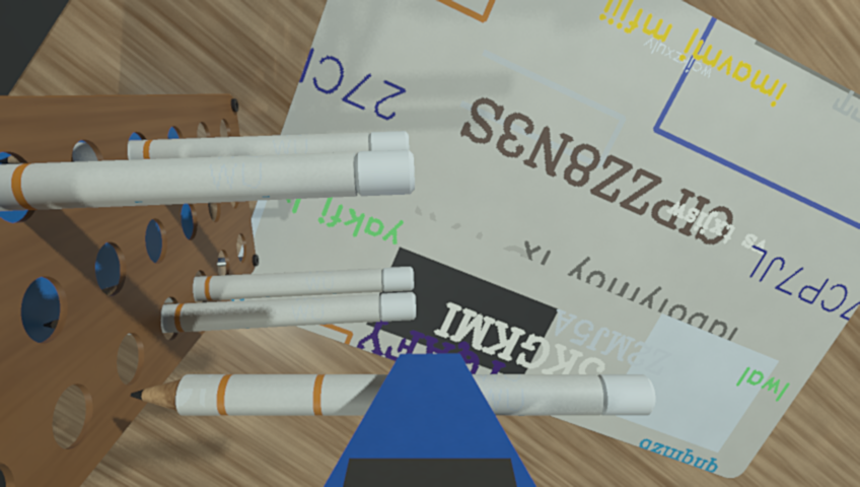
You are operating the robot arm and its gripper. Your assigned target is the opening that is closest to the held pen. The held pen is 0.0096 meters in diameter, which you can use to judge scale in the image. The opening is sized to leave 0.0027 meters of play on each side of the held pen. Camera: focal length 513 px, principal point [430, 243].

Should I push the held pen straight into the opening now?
Not yet. Tilt the held pen's tail end 3.3° up in the image, pivoting on its leading end. Move the held pen 4.1 mm down in the image. Then push it straight in.

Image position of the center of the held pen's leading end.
[131, 394]

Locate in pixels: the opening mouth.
[73, 415]

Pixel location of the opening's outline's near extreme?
[52, 417]

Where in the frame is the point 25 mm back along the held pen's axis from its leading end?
[233, 394]

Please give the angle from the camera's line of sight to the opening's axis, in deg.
58.5

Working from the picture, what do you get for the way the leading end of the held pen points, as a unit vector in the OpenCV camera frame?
[-1.00, 0.00, 0.00]

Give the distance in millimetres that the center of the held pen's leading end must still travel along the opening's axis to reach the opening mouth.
13.0 mm

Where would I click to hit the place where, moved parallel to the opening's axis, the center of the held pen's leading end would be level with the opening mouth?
[76, 398]

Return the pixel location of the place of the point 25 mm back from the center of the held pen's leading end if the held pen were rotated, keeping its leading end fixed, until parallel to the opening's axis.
[235, 388]

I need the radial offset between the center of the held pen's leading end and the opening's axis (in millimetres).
4.1
